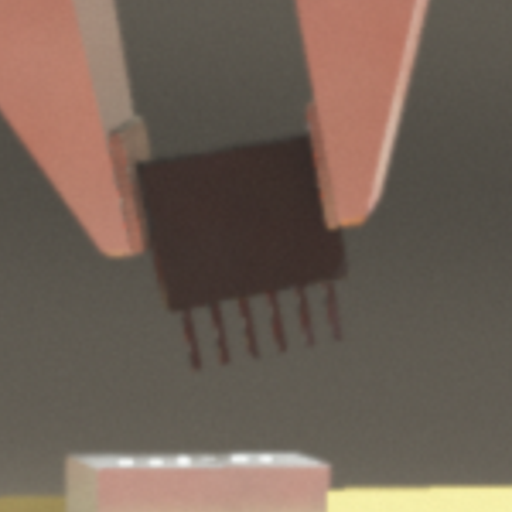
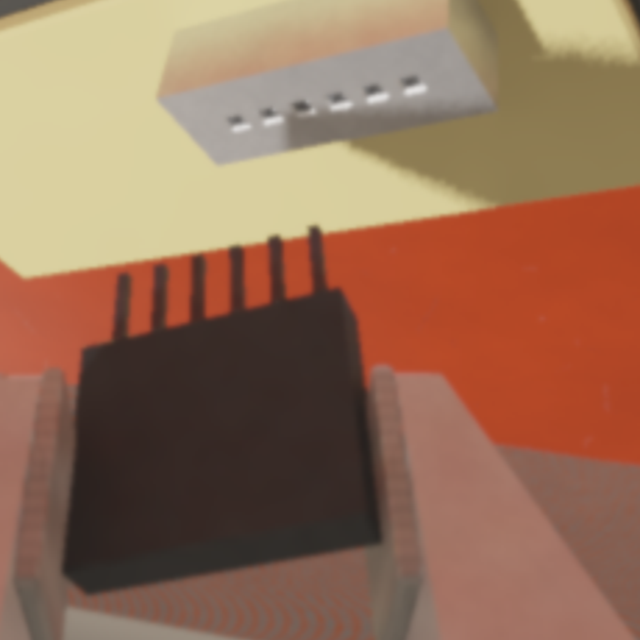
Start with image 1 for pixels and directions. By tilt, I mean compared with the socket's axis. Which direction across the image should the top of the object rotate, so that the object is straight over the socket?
Right
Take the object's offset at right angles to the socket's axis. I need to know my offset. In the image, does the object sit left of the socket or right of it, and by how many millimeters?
Right of it, 7.8 mm
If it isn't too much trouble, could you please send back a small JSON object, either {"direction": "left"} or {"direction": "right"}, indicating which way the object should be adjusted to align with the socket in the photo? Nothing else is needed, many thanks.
{"direction": "left"}
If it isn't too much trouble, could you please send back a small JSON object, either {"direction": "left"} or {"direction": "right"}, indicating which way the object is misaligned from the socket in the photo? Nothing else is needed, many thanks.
{"direction": "right"}
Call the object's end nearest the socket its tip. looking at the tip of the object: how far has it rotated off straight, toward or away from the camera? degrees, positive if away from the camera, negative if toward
+6°
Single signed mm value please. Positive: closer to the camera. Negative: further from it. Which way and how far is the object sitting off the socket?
-5.1
